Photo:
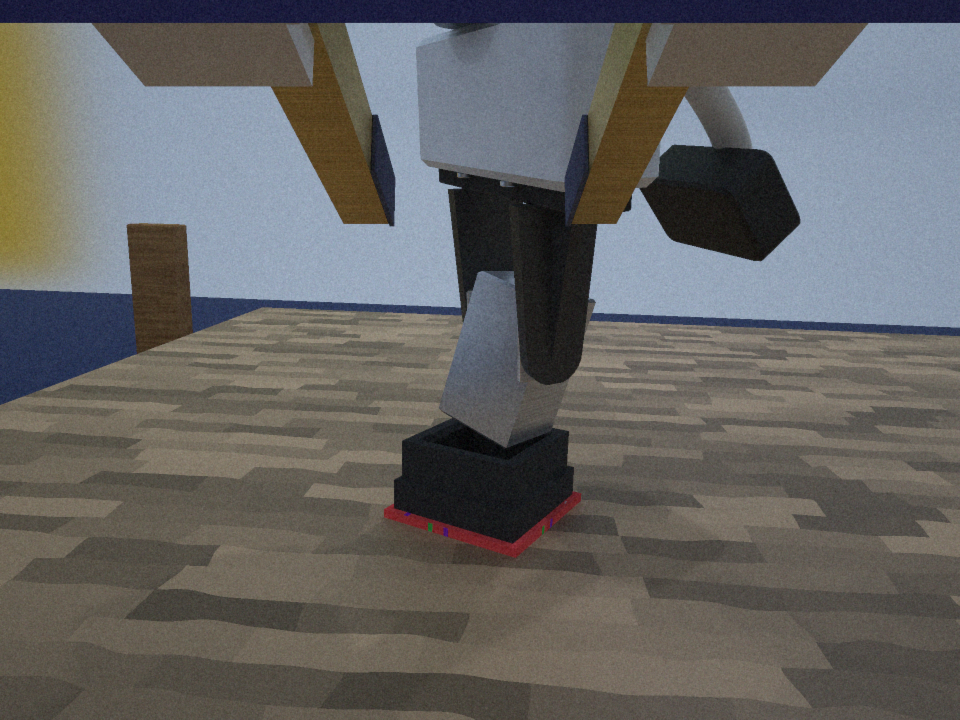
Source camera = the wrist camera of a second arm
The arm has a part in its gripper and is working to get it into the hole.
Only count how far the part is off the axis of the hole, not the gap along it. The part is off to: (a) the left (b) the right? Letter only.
b
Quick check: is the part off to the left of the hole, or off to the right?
It's off to the right.
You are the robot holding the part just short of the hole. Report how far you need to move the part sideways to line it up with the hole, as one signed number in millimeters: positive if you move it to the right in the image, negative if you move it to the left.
-2.3 mm
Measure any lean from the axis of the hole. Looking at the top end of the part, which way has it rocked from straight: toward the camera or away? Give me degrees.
Toward the camera, 6°
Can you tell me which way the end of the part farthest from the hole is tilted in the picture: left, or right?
Right
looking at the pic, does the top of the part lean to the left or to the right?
right
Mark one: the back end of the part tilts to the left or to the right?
right
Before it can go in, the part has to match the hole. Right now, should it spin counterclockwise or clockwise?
counterclockwise
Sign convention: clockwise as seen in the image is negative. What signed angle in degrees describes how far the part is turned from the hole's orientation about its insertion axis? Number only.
-5
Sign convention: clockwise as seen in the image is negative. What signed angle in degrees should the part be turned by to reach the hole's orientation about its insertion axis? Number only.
5
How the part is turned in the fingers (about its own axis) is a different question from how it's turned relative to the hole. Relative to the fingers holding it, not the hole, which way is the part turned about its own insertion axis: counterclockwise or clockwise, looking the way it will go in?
Counterclockwise
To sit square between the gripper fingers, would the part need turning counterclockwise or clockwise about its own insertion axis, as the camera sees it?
Clockwise
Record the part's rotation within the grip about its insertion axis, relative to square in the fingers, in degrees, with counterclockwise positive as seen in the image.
+31°
